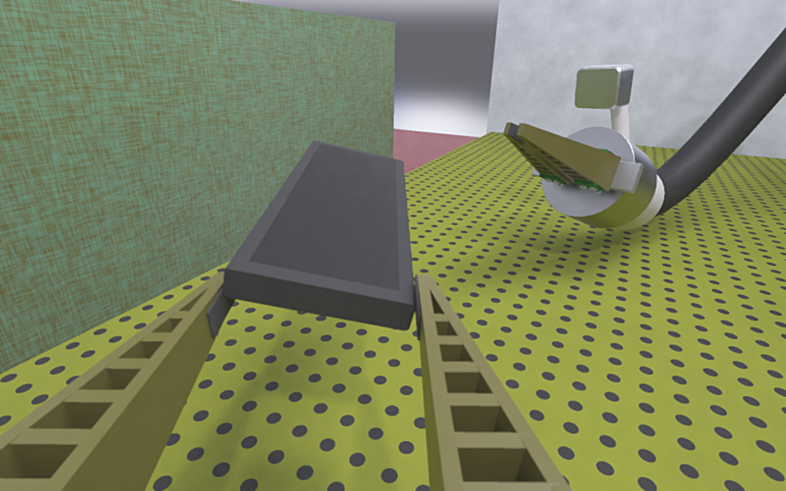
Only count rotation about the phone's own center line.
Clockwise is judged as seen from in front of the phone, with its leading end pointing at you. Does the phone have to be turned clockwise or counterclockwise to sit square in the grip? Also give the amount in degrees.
clockwise, 12°
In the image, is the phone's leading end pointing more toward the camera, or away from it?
away
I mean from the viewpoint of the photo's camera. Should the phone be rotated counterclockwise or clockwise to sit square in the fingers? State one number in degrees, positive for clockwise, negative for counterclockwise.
-12
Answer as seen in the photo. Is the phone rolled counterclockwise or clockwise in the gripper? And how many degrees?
clockwise, 12°
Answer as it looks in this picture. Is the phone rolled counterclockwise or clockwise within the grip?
clockwise
